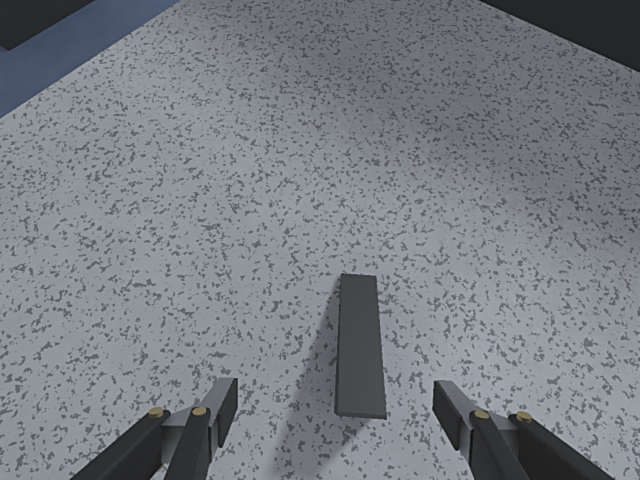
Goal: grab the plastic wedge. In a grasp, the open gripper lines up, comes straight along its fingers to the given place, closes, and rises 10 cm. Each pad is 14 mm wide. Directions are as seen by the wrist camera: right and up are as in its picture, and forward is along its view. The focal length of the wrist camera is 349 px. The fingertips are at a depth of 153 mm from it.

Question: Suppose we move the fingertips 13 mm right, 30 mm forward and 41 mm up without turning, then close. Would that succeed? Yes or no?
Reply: No

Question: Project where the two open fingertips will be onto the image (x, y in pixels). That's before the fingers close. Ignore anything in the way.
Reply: (276, 288) and (438, 291)

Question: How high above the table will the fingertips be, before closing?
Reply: 38 mm

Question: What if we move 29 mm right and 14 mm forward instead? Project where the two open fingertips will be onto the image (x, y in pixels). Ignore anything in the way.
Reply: (306, 379) and (484, 381)

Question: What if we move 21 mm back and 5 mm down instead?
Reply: (225, 429) and (449, 431)
